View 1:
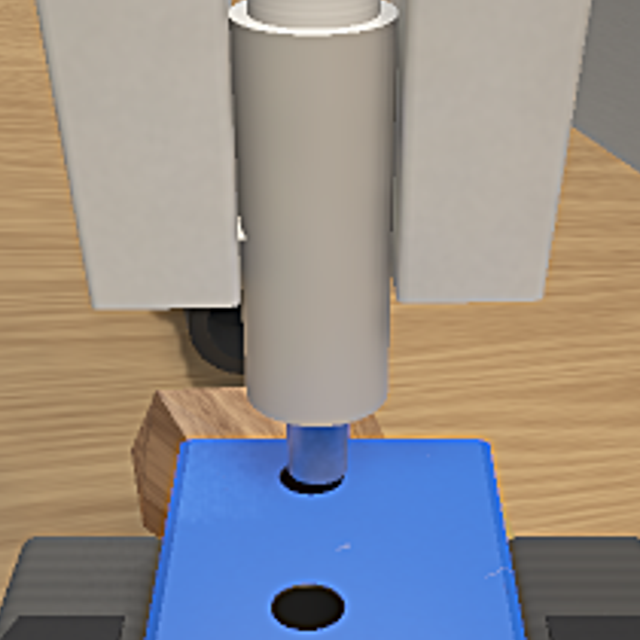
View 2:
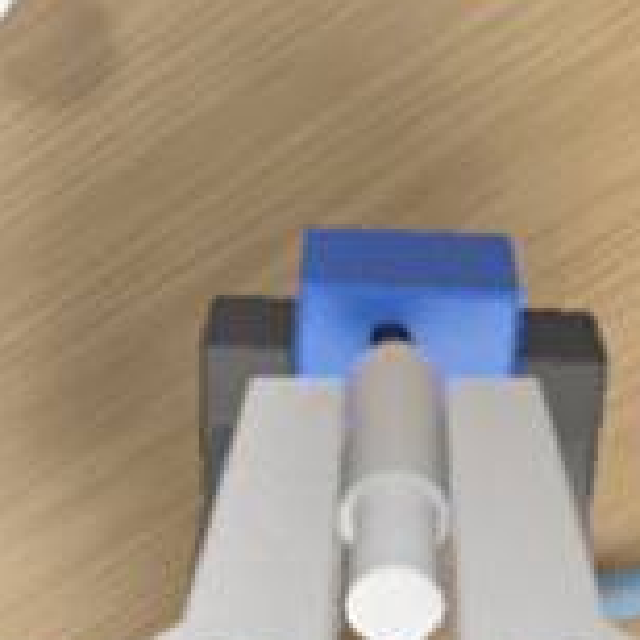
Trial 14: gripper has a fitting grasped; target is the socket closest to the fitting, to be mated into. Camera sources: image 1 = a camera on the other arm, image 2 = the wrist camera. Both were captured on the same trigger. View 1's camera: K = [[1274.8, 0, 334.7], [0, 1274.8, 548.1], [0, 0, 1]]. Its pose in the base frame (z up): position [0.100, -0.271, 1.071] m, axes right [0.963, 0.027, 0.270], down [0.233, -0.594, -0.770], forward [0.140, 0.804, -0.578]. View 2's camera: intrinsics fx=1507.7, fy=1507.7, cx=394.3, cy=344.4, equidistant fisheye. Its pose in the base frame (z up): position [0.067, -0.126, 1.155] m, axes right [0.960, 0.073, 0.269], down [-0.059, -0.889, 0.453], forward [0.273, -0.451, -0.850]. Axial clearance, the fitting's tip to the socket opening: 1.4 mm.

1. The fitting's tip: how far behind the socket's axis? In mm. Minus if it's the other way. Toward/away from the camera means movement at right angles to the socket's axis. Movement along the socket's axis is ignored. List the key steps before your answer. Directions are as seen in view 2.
View 2: tip at (394, 356), socket at (390, 340)
View 1: tip at (317, 468), socket at (311, 476)
Let g be the gap along the axis, d the offset away from view 2's camera, and s the offset to the right in view 2
s ≈ 0.4 mm
In view 2 it looks 1.6 mm out along the axis: 0.45 g + 0.89 d = 1.6
In view 1 it looks 0.5 mm out along the axis: 0.84 g - 0.55 d + 0.01 s = 0.5
Solving: g = 1.3 mm, d = 1.1 mm
Final answer: 1.1
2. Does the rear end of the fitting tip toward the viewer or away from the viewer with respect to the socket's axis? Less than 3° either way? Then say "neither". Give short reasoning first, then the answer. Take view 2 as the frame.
Tip at (394, 356)
30 mm back along its center line: (394, 519)
If it were straight, that would be at (394, 519)
The difference has a component of 0.0 px toward the viewer
At about 9.79 px/mm, that's 0.0 / 9.79 = 0.0 mm
Its rear end leans asin(0.0 / 30) = 0° that way
Final answer: neither
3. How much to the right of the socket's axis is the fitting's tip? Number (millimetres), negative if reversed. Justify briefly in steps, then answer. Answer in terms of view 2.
Tip at (394, 356), socket at (390, 340)
Gap along the axis ≈ 1.4 mm
Pushed straight in, it lands at (394, 350)
Its miss has a component of 4.2 px to the right
Scale that way ≈ 9.73 px/mm
Offset = 4.2 / 9.73 = 0.4 mm
Final answer: 0.4
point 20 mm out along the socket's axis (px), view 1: (307, 200)
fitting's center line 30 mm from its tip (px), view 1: (313, 7)
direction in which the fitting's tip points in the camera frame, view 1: [0.00, 0.80, 0.60]
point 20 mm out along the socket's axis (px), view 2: (390, 440)
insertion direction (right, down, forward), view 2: [0.00, -0.45, 0.89]
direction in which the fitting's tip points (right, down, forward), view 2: [0.00, -0.45, 0.89]
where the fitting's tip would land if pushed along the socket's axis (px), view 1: (318, 485)
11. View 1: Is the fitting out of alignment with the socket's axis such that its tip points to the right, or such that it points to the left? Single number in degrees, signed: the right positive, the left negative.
0
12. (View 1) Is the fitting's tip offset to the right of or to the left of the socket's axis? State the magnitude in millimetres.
right, 0.5 mm
